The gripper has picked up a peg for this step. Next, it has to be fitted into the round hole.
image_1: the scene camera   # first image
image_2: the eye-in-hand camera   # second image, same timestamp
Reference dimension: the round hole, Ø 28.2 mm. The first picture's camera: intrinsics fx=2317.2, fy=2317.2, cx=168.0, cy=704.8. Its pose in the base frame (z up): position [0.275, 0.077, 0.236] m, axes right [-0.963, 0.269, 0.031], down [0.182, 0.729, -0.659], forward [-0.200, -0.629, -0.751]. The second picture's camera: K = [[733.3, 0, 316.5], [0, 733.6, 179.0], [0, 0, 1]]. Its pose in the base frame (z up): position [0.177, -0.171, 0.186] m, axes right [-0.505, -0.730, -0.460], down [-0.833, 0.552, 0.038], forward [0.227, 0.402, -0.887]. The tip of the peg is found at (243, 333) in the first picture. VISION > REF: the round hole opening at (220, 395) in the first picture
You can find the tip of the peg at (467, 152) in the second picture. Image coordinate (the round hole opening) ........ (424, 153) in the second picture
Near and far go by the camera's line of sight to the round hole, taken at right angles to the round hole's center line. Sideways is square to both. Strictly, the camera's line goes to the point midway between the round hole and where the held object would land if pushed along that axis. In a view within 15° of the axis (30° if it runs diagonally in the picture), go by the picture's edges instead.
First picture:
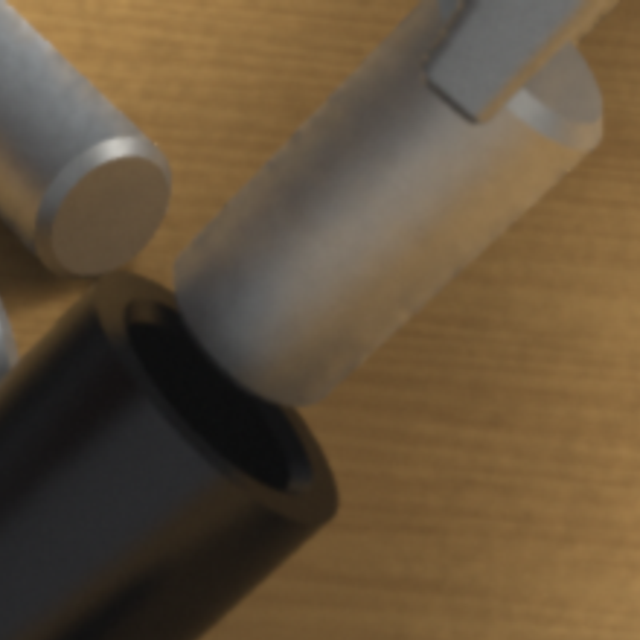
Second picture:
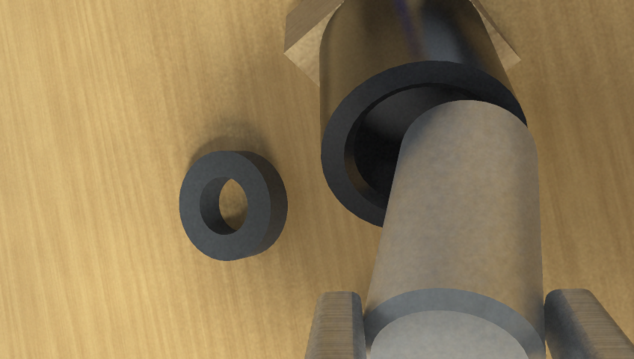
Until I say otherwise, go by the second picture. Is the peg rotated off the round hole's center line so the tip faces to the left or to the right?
Right

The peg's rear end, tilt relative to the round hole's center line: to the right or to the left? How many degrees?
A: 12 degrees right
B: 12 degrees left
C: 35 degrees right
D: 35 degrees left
B

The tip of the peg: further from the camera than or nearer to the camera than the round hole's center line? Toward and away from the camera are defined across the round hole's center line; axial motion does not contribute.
Nearer

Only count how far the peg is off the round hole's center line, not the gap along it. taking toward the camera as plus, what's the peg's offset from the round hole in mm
+1.3 mm
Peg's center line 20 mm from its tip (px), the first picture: (347, 232)
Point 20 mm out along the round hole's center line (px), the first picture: (334, 285)
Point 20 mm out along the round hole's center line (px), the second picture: (437, 216)
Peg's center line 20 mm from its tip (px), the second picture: (461, 218)
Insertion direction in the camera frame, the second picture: [-0.01, -0.59, 0.81]
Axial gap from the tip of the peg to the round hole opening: 5.3 mm
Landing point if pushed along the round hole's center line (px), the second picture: (463, 137)
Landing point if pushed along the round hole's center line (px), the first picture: (214, 362)
